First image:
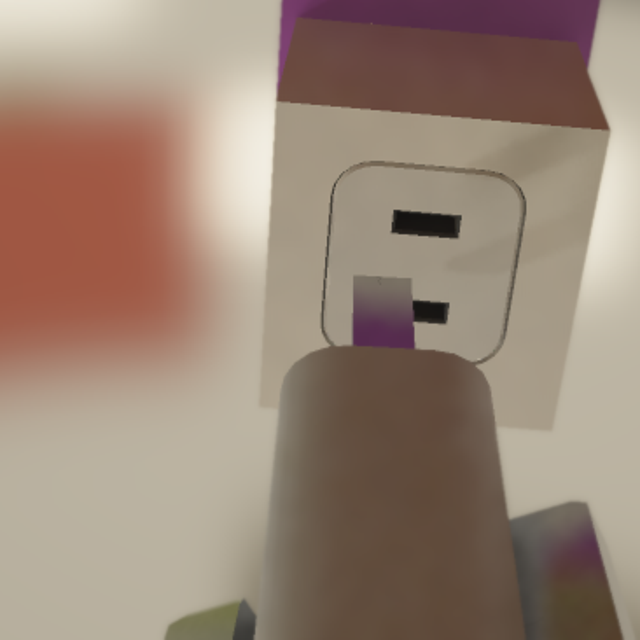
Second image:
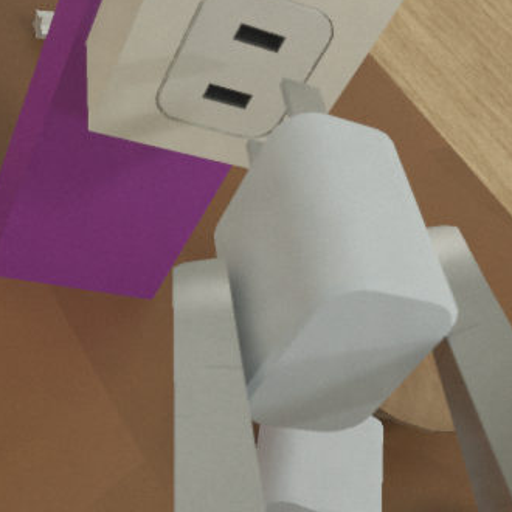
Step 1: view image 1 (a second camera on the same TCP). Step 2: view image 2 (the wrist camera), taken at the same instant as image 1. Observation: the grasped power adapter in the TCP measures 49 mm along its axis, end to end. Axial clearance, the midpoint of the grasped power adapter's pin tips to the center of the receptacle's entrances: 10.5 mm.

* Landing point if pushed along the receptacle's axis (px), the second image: (270, 74)
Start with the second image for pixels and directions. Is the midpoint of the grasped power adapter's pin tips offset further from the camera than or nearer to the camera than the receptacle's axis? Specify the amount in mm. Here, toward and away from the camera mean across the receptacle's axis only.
Further, 3 mm
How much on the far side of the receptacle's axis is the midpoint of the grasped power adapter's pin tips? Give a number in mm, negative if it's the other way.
+3
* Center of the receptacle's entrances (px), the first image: (420, 268)
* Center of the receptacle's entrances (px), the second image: (243, 68)
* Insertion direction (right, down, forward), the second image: [-0.16, -0.75, 0.64]
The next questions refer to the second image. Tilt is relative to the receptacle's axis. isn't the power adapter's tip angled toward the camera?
no
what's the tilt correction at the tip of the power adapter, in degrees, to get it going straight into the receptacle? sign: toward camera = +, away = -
+3°
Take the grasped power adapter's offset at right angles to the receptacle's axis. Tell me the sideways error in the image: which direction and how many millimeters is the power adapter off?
Right, 4 mm
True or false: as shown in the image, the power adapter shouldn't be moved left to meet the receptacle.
False
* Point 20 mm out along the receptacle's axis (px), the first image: (423, 385)
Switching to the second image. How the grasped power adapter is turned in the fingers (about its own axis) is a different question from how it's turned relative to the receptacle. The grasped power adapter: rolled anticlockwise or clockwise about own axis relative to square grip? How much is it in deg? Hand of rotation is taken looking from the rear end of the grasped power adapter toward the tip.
Clockwise, 28°
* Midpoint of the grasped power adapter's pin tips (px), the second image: (281, 115)
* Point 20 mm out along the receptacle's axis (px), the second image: (261, 151)
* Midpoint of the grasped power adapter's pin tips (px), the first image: (377, 324)
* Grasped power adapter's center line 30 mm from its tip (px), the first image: (379, 569)
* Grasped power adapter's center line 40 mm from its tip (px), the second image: (330, 310)
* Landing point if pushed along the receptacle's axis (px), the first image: (379, 267)
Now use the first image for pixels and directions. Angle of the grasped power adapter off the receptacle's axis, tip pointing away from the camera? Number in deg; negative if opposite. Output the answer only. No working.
-3
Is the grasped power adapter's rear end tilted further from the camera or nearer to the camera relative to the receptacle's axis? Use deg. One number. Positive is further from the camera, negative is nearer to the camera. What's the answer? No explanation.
+3
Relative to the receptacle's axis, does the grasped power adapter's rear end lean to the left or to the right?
Right
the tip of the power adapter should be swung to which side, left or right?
right
